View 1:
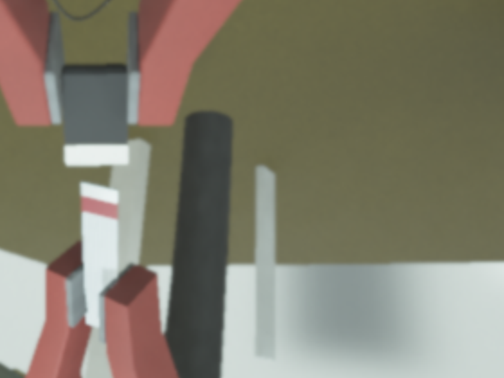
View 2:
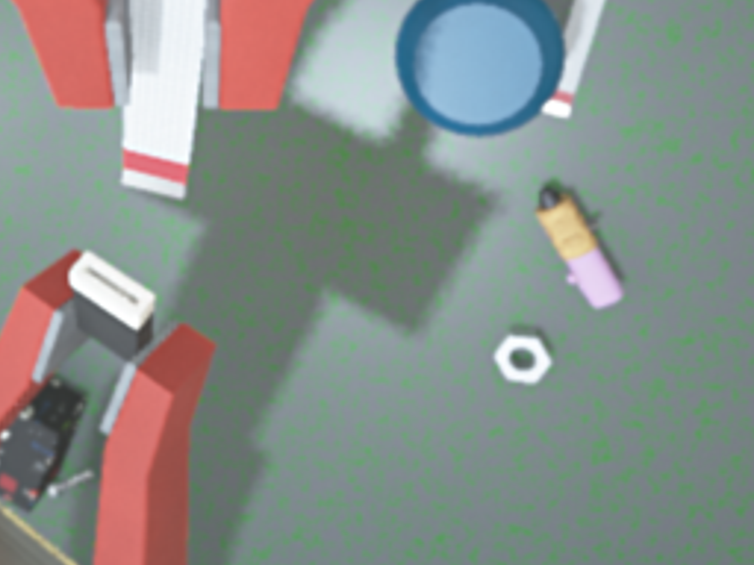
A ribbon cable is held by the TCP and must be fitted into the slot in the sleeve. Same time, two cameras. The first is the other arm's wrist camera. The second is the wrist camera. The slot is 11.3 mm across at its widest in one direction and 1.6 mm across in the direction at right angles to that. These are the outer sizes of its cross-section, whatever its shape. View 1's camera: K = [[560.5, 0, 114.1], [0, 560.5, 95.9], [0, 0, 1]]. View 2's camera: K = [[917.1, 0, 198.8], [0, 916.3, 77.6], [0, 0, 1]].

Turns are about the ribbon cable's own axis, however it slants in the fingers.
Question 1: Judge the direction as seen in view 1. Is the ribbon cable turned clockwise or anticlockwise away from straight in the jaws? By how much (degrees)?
anticlockwise, 14°
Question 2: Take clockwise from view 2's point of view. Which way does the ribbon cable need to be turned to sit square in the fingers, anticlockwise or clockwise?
anticlockwise
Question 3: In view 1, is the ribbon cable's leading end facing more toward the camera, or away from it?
toward
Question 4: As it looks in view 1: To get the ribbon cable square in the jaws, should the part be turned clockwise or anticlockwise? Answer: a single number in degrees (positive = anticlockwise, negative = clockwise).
-14
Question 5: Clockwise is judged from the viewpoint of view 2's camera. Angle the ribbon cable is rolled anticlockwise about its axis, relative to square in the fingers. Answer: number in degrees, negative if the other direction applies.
-14
